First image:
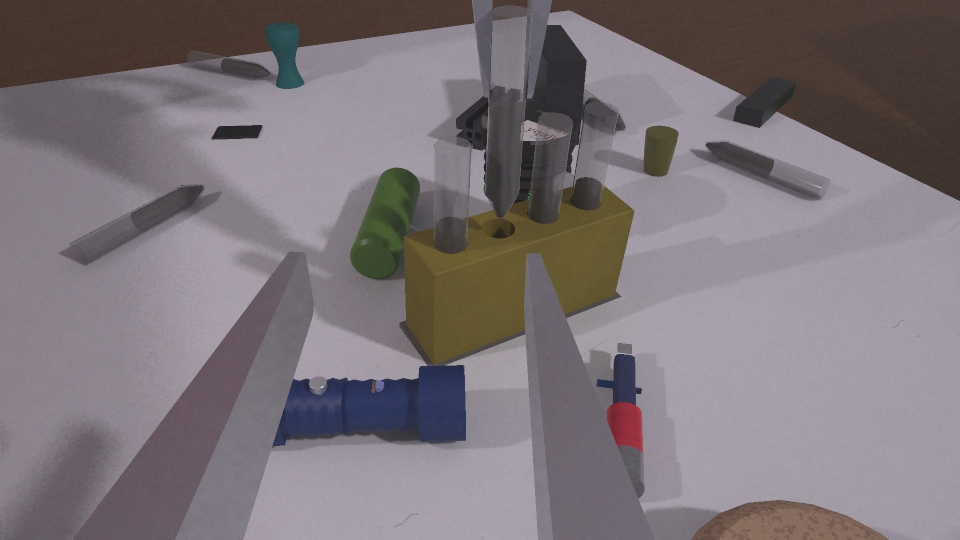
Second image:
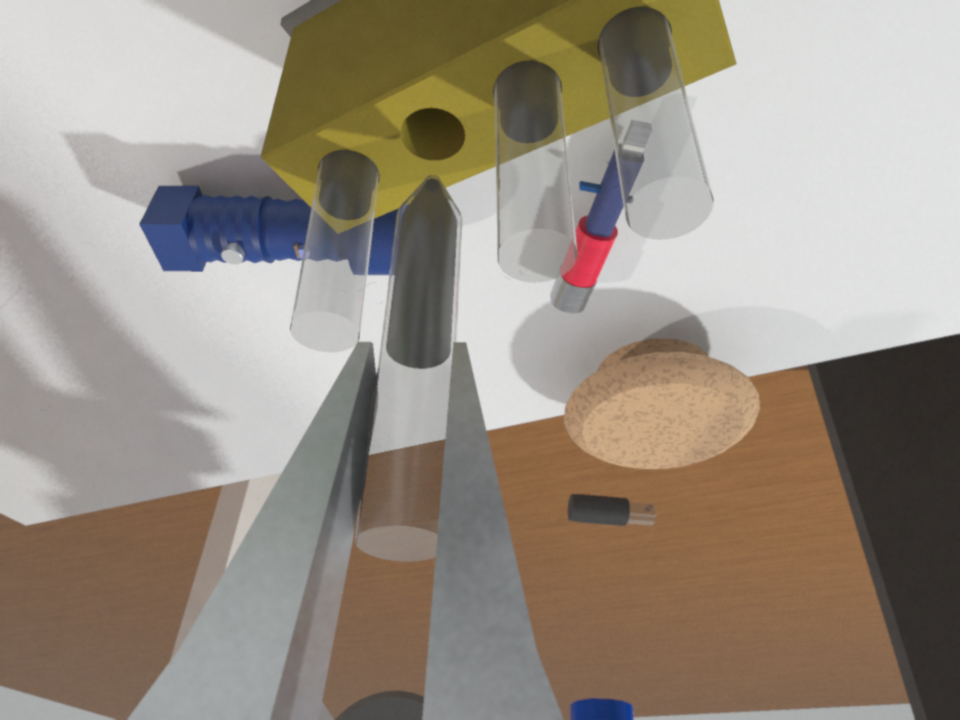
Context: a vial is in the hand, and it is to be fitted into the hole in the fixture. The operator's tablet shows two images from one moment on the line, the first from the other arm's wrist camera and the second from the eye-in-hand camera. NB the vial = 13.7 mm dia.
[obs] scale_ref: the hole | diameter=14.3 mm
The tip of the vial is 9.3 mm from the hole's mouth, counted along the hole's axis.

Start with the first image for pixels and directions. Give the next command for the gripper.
Swing the vial's rear end 3° nearer to the camera, pivoting on its tip. Move the vial 0.5 mm to the left and 4.8 mm further from the camera. Then push it straight in.
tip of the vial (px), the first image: (500, 217)
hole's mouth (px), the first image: (498, 228)
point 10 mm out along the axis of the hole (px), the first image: (500, 209)
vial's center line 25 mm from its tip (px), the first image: (503, 163)
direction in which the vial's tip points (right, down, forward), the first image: [-0.03, 0.79, 0.61]
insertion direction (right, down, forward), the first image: [-0.05, 0.76, 0.65]
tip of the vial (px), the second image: (433, 181)
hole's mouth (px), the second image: (432, 135)
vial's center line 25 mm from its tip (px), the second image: (425, 263)
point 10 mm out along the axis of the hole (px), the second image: (431, 165)
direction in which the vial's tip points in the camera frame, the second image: [0.02, -0.80, 0.60]
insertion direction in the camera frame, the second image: [0.00, -0.83, 0.56]
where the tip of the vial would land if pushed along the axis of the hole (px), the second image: (434, 152)
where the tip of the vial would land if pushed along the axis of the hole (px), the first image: (499, 235)
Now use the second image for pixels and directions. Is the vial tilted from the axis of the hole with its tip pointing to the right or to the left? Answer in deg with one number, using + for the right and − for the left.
1
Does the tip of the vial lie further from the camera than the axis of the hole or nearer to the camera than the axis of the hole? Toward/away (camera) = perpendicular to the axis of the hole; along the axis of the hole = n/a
further
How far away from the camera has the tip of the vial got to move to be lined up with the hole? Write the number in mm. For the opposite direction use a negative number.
-4.8
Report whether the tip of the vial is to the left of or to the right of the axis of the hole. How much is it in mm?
0.6 mm right
